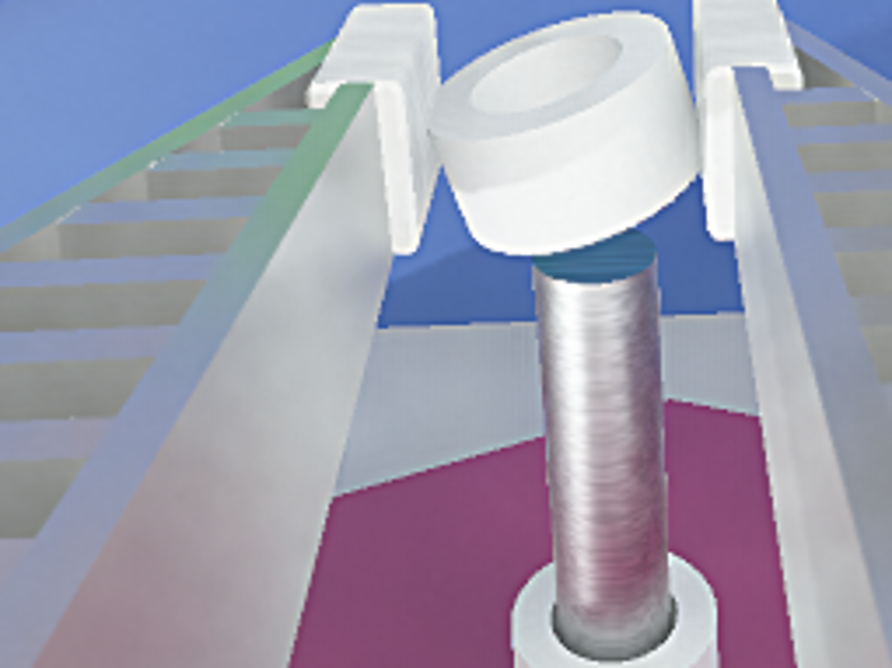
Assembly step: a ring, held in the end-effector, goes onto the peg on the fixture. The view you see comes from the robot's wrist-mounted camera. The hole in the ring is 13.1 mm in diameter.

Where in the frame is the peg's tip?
(594, 253)
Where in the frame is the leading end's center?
(588, 182)
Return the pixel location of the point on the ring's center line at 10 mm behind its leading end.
(548, 78)
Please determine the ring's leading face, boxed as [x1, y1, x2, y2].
[470, 118, 708, 256]
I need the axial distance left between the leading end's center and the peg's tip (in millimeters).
11.6
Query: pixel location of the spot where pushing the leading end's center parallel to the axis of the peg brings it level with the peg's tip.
(595, 304)
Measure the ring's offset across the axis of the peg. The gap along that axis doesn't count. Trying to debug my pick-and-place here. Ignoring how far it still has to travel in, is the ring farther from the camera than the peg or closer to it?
Closer
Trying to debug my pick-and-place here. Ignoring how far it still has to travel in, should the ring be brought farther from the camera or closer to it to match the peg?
Farther
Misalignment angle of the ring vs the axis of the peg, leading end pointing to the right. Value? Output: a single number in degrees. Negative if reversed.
16
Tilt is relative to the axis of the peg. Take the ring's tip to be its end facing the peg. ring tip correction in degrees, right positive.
-16
